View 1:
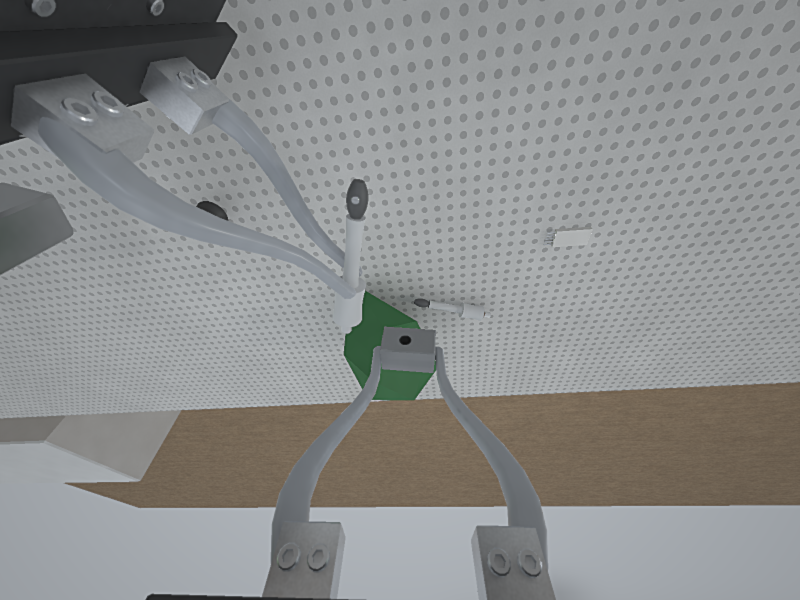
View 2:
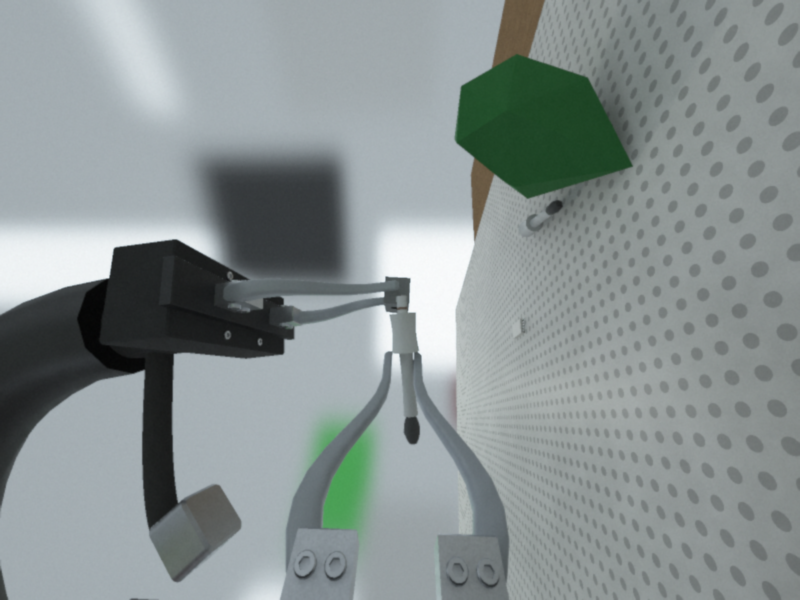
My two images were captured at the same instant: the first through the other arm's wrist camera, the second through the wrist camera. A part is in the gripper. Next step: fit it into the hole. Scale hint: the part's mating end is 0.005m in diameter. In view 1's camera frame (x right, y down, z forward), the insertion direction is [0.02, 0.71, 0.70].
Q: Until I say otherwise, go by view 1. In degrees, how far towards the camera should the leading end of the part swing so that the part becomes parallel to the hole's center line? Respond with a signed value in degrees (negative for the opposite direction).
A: -5
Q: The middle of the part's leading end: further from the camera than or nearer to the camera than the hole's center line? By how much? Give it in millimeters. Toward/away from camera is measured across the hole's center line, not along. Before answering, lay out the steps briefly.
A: View 1: leading end at x=346, y=330, hole at x=405, y=340
View 2: leading end at x=401, y=296, hole at x=395, y=308
Let g be the gap along the axis, d the offset away from view 1's camera, and s the offset to the right in view 1
s ≈ -27.7 mm
In view 1 it looks 5.4 mm out along the axis: 0.62 g + 0.78 d + 0.12 s = 5.4
In view 2 it looks -6.2 mm out along the axis: 0.97 g - 0.07 d + 0.22 s = -6.2
Solving: g = 0.7 mm, d = 10.7 mm
Final answer: 10.7 mm further
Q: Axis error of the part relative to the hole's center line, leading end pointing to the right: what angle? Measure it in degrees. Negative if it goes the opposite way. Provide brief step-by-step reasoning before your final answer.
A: Leading end at x=346, y=330
50 mm back along its center line: x=354, y=238
If it were straight, that would be at x=326, y=244
The difference has a component of 27.5 px to the right
At about 2.64 px/mm, that's 27.5 / 2.64 = 10.4 mm
Its back end leans asin(10.4 / 50) = 12° that way, so its leading end points to the left
Final answer: -12
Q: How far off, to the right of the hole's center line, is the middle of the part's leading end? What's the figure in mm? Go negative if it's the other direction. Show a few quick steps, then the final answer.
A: Leading end at x=346, y=330, hole at x=405, y=340
Gap along the axis ≈ 0.6 mm
Pushed straight in, it lands at x=346, y=330
Its miss has a component of 57.1 px to the left
Scale that way ≈ 2.06 px/mm
Offset = 57.1 / 2.06 = 27.7 mm
Final answer: -27.7
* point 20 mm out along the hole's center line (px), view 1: x=404, y=311
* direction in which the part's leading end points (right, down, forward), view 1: [-0.17, 0.78, 0.61]
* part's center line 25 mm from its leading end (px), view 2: x=405, y=345
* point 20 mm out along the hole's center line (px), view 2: x=393, y=341
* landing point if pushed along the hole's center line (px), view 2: x=401, y=294
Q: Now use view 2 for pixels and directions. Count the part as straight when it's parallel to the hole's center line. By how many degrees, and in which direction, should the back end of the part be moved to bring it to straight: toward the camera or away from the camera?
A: 10°, toward the camera
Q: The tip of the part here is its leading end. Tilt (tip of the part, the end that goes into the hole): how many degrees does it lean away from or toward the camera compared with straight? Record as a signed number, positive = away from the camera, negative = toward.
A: -10°
